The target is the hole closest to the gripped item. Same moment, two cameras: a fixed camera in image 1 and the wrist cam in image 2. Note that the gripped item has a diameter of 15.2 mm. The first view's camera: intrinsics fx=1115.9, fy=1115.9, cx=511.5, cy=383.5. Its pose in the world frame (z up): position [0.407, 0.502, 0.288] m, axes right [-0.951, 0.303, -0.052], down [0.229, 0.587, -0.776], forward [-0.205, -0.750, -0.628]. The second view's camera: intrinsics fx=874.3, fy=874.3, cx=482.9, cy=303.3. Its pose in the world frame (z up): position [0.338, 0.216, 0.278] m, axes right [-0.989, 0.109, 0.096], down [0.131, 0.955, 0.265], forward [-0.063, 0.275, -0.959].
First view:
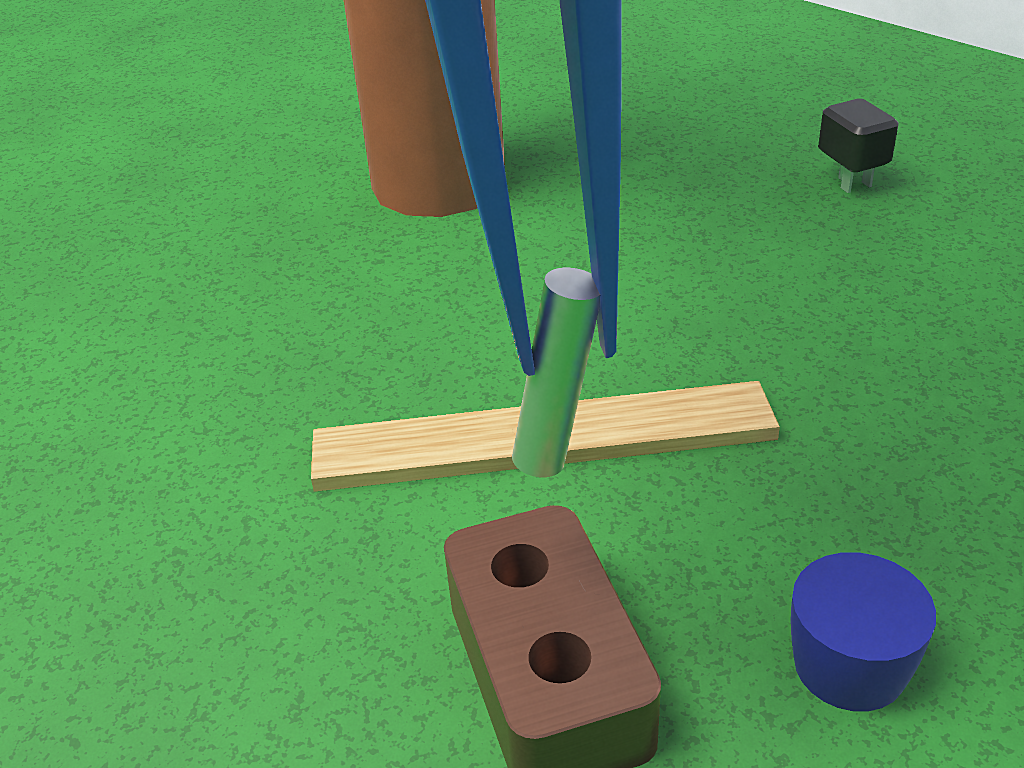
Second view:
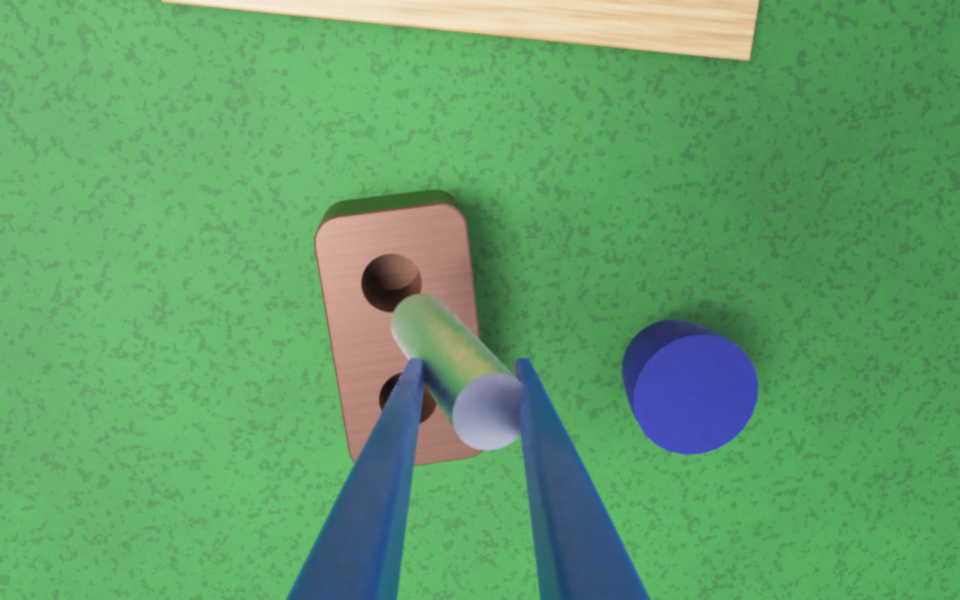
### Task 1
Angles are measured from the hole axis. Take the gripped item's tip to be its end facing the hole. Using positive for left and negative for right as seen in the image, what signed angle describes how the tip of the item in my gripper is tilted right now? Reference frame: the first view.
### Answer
11°
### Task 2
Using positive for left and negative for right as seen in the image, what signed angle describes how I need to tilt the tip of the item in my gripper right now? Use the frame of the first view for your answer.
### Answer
-11°
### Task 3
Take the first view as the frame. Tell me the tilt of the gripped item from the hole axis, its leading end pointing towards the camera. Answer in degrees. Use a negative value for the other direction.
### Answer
+2
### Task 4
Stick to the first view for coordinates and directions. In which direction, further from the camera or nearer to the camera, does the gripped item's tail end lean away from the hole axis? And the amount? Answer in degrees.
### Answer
further, 2 degrees
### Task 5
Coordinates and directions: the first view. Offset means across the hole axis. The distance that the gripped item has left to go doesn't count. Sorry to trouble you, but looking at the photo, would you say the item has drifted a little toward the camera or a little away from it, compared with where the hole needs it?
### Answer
away
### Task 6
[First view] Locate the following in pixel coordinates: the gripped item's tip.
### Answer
x=538, y=459
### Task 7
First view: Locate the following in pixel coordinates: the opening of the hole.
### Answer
x=519, y=565
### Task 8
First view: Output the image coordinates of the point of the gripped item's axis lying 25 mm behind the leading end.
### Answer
x=552, y=390
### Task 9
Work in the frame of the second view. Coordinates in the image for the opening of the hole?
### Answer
x=391, y=283
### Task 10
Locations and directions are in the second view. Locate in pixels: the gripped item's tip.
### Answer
x=421, y=323
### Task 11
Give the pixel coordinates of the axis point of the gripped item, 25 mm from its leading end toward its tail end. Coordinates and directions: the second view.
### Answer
x=446, y=354
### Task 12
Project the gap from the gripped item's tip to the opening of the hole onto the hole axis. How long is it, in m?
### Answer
0.0423 m
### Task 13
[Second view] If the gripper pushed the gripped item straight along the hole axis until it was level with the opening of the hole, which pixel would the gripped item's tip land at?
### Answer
x=417, y=281
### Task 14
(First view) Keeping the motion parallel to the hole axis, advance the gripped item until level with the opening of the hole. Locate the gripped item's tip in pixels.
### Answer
x=543, y=560
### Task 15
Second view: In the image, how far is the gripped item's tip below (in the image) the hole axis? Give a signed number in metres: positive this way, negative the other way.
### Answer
-0.0003
